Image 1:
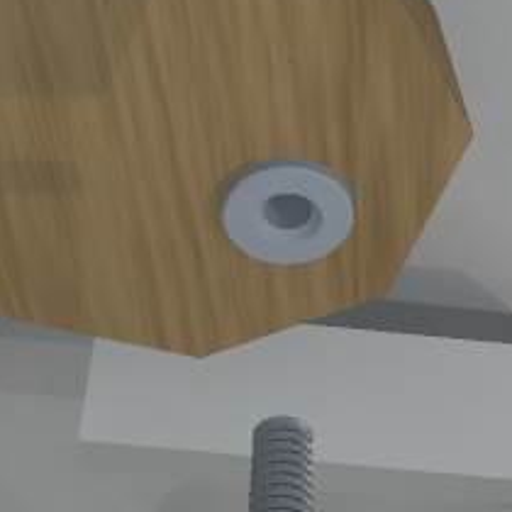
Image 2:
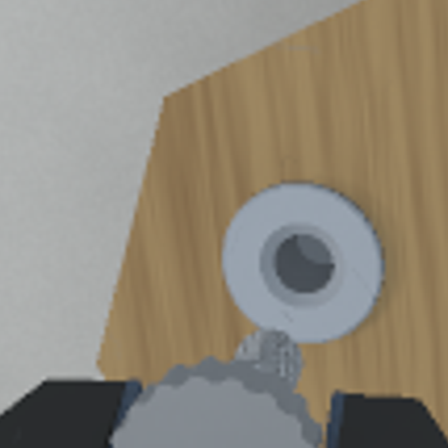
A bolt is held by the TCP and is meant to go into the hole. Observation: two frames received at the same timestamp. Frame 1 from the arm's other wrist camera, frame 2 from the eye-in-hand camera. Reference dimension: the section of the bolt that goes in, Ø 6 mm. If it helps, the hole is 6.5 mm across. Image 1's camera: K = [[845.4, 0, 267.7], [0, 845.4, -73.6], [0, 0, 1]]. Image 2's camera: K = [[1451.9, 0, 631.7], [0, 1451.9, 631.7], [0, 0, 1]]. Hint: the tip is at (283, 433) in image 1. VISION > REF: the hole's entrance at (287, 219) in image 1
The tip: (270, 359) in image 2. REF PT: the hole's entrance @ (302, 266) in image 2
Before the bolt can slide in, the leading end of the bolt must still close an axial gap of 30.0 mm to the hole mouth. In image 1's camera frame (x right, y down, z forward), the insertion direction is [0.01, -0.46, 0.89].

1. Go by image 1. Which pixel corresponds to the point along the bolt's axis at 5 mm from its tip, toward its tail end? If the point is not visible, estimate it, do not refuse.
(281, 487)
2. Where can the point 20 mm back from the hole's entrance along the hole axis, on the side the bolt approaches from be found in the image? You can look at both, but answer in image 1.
(289, 360)
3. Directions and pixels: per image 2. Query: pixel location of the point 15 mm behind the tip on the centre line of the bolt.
(251, 402)
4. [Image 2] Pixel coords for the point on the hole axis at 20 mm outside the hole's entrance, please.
(276, 301)
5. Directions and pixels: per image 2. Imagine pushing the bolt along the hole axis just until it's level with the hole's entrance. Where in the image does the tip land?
(310, 297)
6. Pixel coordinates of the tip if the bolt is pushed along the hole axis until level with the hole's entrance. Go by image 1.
(281, 200)
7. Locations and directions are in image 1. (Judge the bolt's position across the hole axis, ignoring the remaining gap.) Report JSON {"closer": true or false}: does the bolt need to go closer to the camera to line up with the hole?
{"closer": false}
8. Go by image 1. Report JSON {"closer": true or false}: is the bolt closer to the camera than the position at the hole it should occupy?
{"closer": true}
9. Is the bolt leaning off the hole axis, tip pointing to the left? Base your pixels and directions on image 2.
yes
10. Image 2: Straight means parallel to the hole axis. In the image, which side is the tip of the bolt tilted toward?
Left
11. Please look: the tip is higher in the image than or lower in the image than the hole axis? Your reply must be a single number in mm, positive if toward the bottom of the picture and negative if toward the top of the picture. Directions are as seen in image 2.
3
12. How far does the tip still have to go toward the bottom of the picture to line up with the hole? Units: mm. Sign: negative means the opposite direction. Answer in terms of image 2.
-3
